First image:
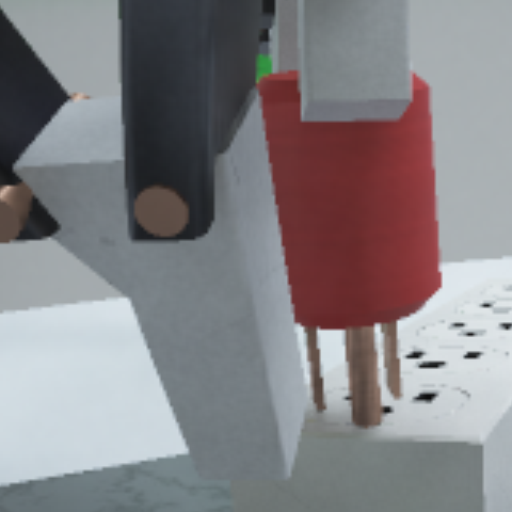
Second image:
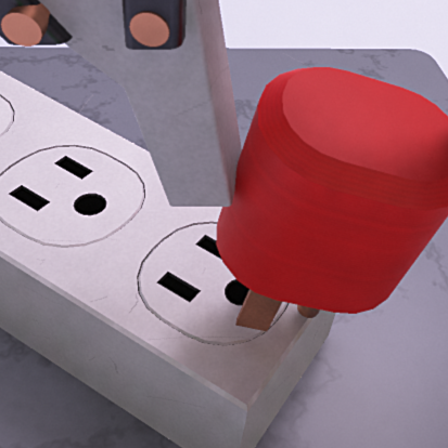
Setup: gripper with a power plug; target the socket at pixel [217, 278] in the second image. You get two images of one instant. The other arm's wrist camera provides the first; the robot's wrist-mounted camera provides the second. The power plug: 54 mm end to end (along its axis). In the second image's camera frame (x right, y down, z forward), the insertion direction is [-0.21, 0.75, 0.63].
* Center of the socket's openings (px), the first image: x=383, y=402
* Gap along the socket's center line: 2.2 mm
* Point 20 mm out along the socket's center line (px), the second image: x=225, y=214
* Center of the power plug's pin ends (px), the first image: x=362, y=410
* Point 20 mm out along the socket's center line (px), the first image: x=378, y=288
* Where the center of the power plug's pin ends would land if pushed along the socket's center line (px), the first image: x=362, y=423
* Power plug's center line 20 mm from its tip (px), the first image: x=350, y=289
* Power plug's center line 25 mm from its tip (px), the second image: x=317, y=232
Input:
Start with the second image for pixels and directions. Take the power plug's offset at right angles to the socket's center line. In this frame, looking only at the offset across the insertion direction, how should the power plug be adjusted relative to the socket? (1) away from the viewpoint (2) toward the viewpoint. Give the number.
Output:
1
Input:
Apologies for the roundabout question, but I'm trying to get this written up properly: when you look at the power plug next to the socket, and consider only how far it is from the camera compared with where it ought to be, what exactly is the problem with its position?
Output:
It's too close to the camera
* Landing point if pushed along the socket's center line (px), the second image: x=278, y=309
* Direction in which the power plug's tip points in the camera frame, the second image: [-0.34, 0.67, 0.66]
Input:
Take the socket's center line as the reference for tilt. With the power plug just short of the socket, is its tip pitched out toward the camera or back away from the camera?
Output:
Back away from the camera
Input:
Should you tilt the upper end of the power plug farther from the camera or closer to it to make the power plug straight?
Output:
farther
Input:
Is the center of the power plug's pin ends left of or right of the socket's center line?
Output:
Right
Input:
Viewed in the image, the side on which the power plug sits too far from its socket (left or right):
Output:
Right
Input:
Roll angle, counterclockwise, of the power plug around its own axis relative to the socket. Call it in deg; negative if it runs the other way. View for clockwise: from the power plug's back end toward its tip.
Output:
26.8
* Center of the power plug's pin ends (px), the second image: x=280, y=303
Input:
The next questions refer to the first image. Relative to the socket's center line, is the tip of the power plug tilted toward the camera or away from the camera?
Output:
Away
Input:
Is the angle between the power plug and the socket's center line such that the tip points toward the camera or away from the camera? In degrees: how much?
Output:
Away, 8.6°
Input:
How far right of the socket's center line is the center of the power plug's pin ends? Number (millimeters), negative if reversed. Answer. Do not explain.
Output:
-3.7
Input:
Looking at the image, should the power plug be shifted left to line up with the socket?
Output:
No
